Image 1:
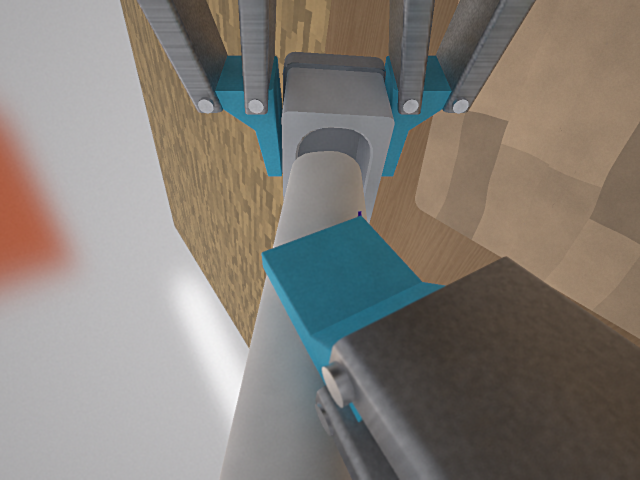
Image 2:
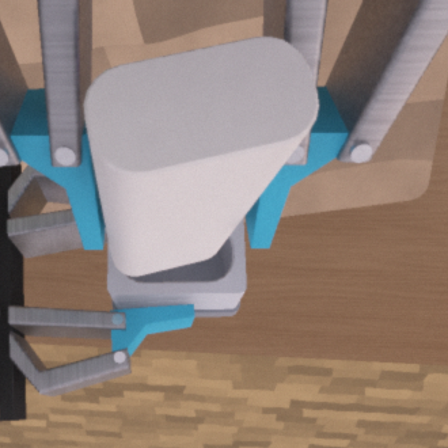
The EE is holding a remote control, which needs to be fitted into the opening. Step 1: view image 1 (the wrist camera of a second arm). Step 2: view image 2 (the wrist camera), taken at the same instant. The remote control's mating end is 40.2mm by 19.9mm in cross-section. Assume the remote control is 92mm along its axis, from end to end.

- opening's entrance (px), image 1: (331, 185)
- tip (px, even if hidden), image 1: (332, 201)
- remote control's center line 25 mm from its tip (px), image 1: (324, 270)
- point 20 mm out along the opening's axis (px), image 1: (332, 228)
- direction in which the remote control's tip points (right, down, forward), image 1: [0.11, -0.81, 0.58]
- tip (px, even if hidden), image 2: (165, 241)
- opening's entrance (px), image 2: (176, 252)
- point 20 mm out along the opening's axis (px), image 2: (176, 233)
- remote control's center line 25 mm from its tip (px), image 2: (171, 221)
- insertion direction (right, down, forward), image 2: [0.02, 0.19, 0.98]
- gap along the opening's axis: 12 mm
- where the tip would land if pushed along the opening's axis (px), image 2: (165, 253)
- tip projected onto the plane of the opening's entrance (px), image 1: (331, 175)
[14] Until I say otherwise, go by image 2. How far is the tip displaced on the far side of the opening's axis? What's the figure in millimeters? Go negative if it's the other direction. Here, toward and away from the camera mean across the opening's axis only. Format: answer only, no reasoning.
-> 0
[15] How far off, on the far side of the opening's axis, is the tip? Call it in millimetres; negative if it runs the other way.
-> 0
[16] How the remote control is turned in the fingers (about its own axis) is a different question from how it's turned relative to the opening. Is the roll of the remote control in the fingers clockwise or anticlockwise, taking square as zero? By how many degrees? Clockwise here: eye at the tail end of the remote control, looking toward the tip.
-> 14° anticlockwise
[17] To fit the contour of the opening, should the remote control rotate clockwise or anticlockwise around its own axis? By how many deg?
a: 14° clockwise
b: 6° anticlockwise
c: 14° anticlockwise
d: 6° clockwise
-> a
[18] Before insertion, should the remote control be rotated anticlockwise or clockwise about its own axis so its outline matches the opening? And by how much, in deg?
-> 14° clockwise
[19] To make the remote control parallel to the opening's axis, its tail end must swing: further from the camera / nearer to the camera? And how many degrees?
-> 6° further
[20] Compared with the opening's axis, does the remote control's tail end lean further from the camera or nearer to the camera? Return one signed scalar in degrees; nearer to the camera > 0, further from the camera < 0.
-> 6
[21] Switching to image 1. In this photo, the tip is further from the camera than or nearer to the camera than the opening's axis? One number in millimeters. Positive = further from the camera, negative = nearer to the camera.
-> -4
